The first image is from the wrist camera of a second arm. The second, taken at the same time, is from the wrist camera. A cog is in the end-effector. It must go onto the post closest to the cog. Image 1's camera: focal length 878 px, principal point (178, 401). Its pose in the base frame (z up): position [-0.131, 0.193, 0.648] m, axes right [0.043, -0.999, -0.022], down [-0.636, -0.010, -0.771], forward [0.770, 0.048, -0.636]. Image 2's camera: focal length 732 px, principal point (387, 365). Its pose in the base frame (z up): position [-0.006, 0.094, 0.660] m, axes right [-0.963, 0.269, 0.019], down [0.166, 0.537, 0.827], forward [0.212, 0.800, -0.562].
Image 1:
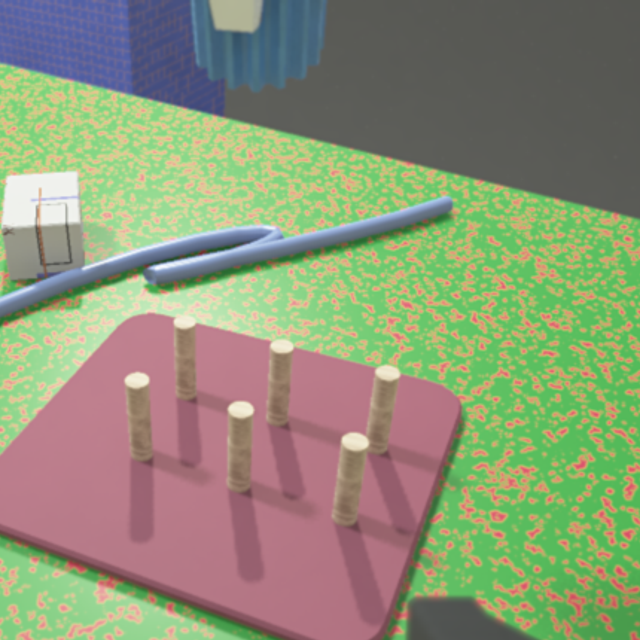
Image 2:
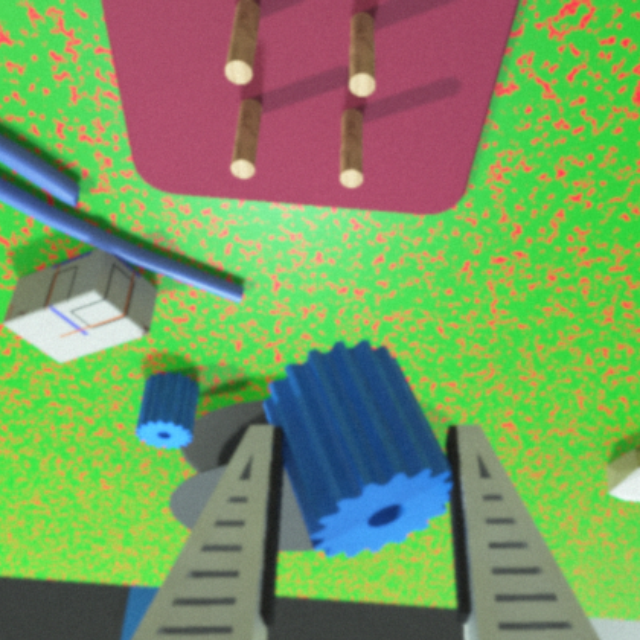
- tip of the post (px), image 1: (241, 409)
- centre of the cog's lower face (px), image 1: (258, 48)
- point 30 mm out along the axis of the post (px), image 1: (244, 299)
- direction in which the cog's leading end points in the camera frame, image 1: [0.08, 0.50, 0.86]
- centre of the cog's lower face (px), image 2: (332, 387)
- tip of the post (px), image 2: (362, 85)
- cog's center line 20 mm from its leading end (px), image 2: (376, 492)
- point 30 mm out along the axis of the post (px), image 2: (362, 177)
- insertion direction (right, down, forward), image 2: [-0.02, -0.83, 0.56]
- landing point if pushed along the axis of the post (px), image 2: (340, 85)
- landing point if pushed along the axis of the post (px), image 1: (246, 396)

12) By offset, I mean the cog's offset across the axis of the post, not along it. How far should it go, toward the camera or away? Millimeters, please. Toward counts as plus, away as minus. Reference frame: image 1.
+5 mm

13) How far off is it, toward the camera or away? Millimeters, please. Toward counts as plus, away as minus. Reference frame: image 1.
-5 mm

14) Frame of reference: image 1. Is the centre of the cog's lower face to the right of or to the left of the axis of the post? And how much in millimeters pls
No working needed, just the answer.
right, 1 mm

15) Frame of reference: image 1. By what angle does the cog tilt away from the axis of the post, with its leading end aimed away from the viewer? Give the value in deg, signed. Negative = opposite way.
+21

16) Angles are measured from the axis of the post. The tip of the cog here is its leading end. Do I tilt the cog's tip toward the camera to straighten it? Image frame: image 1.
Yes.

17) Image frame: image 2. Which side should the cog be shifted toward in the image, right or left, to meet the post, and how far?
Right, 5 mm

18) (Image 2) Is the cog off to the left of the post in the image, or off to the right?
It's off to the left.
